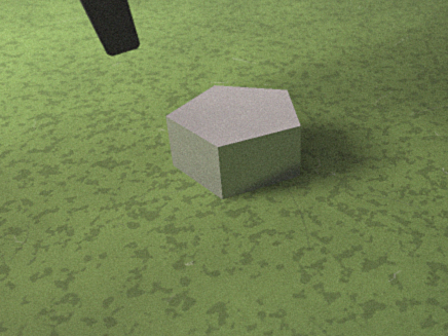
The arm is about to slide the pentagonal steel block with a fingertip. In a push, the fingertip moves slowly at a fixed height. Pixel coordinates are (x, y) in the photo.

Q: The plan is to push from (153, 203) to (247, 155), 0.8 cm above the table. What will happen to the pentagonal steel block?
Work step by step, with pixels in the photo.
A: In the photo, it goes mostly right.
The center of mass is at (239, 135). Projected to the push's height, it's at (239, 142).
The push's line passes below the center of mass.
Pushing right, below the center of mass, turns it counterclockwise.
Answer: It slides, and turns counterclockwise by about 30° (seen from above).
